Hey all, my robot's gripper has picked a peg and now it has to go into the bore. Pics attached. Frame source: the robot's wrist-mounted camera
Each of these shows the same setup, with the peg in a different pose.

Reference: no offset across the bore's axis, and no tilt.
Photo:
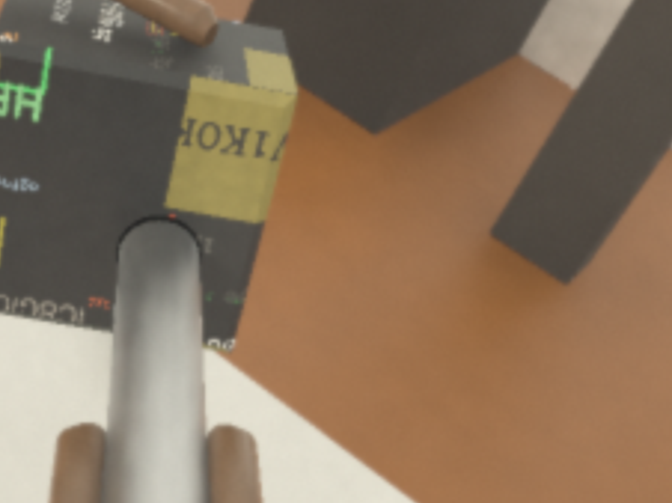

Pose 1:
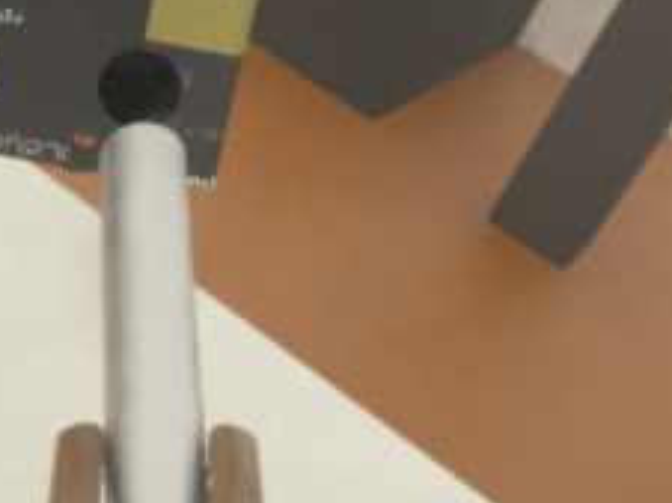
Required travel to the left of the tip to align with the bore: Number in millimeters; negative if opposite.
1
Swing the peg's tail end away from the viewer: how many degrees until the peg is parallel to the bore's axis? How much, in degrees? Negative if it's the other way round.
-20
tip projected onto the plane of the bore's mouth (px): [144, 104]
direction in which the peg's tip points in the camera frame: [-0.02, -0.79, 0.61]

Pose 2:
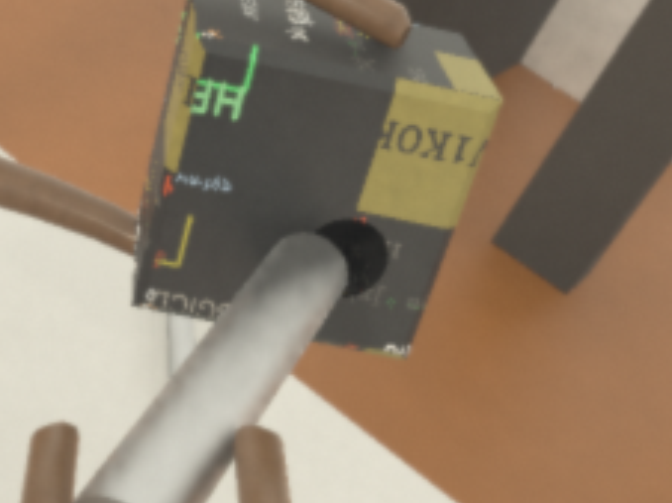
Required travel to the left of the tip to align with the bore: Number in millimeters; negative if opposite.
-5
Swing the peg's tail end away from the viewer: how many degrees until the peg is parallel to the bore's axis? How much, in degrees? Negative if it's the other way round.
7
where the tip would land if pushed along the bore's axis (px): [306, 263]
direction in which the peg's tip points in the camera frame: [0.40, -0.49, 0.78]

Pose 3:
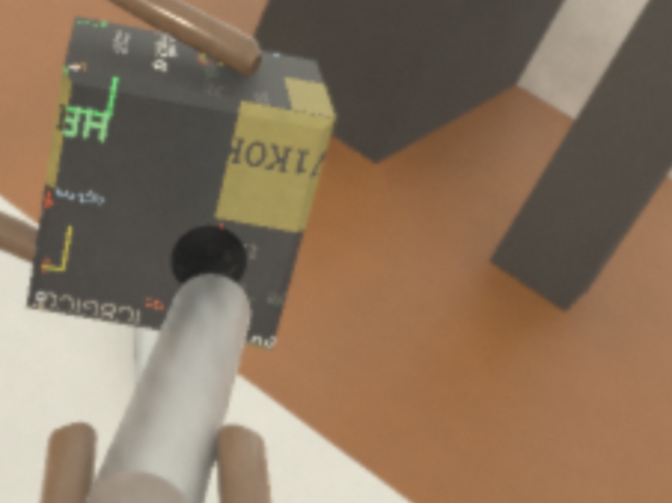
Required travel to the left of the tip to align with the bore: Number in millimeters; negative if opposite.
0
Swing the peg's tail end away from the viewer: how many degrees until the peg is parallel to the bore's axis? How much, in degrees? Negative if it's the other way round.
9
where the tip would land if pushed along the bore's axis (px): [207, 249]
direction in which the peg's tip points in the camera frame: [0.17, -0.38, 0.91]

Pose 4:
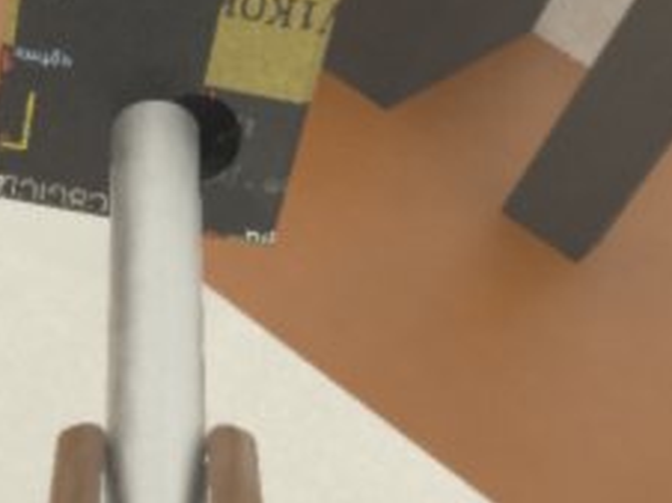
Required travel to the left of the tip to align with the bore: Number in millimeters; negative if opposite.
-5
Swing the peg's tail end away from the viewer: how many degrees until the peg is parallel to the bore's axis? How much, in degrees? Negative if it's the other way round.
-24
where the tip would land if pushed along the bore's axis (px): [155, 122]
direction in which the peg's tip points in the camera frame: [0.01, -0.84, 0.54]

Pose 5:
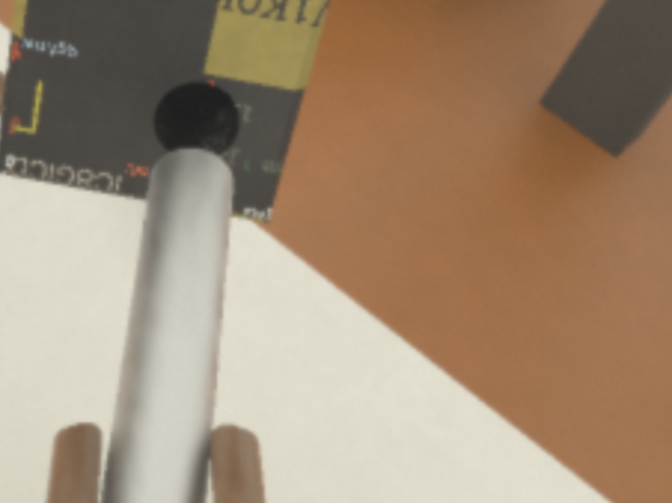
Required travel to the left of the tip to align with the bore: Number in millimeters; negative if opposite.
0
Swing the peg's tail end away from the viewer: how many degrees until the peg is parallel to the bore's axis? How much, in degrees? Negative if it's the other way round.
-9
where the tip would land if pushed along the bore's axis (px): [193, 143]
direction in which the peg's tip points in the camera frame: [0.11, -0.73, 0.68]

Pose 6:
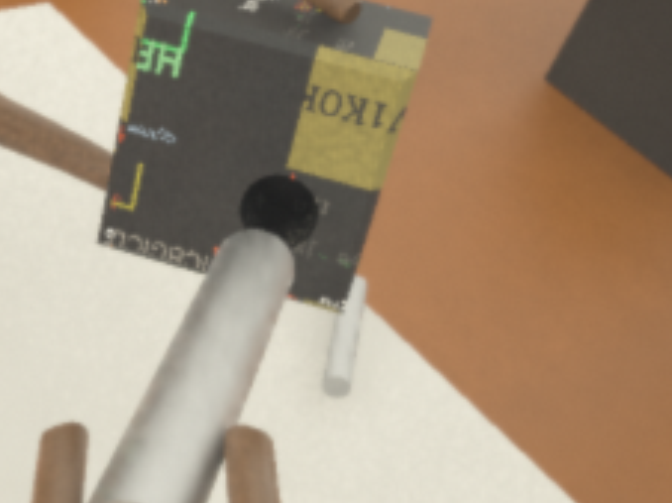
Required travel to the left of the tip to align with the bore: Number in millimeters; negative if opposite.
0
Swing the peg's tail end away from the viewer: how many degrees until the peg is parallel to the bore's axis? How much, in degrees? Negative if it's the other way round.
0
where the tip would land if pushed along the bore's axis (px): [279, 212]
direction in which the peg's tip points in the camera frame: [0.27, -0.51, 0.82]

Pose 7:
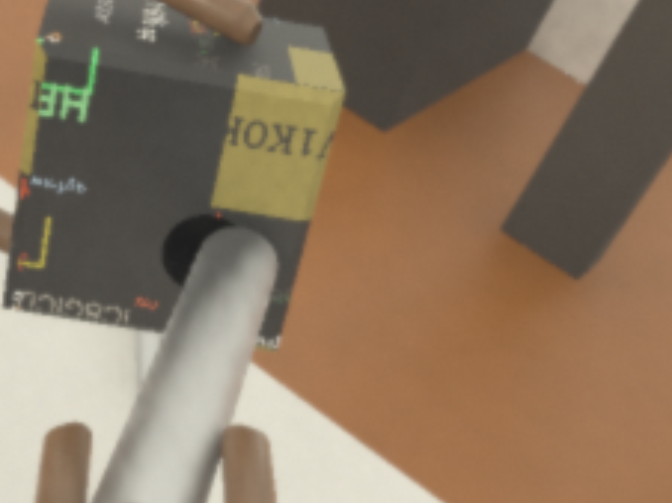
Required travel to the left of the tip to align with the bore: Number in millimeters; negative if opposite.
4
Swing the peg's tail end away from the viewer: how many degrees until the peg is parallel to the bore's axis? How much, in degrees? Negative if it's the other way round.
2
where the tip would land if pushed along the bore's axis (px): [236, 258]
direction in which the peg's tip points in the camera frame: [0.23, -0.51, 0.83]
